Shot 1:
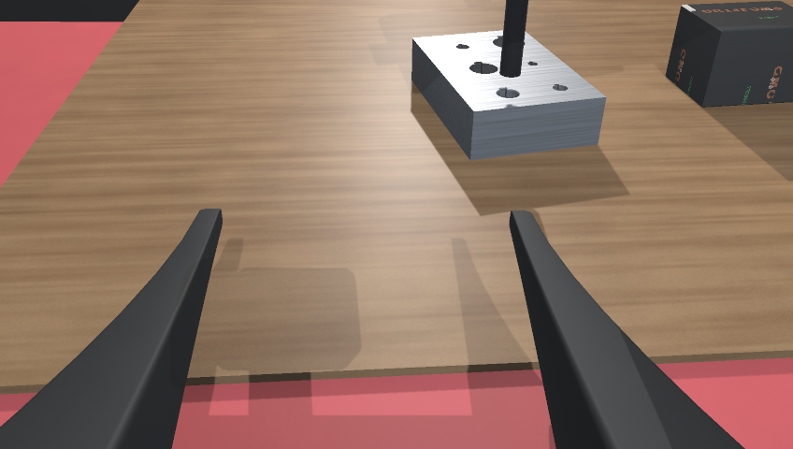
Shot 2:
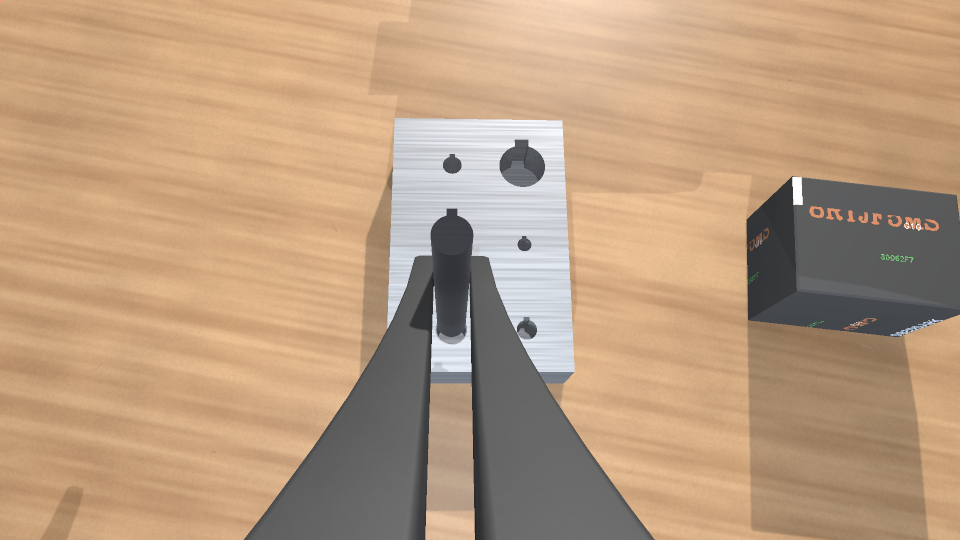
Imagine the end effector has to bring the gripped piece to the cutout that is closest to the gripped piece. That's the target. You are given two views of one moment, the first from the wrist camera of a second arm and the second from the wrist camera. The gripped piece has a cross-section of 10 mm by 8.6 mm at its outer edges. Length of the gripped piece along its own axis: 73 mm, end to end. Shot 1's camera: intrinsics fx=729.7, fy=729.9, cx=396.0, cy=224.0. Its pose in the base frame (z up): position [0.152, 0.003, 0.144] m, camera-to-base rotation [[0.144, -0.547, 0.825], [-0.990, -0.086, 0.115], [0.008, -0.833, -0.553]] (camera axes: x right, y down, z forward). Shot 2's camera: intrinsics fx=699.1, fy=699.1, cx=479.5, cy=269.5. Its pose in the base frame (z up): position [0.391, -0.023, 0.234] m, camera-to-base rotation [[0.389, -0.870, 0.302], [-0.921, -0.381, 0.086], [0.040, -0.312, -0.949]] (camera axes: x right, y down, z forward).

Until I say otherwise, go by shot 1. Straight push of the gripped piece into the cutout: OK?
Yes. It's lined up and straight, so push it straight in.
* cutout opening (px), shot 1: (507, 93)
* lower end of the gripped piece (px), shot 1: (510, 73)
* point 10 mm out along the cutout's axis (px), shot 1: (510, 70)
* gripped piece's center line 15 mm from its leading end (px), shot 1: (513, 37)
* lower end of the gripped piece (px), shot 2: (451, 322)
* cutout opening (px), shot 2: (451, 329)
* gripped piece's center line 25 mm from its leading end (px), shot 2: (451, 300)
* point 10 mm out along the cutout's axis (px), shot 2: (451, 321)
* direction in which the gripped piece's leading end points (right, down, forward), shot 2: [-0.04, 0.31, 0.95]
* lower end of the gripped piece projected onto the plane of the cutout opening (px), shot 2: (451, 329)
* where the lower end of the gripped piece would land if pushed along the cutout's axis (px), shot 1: (508, 93)
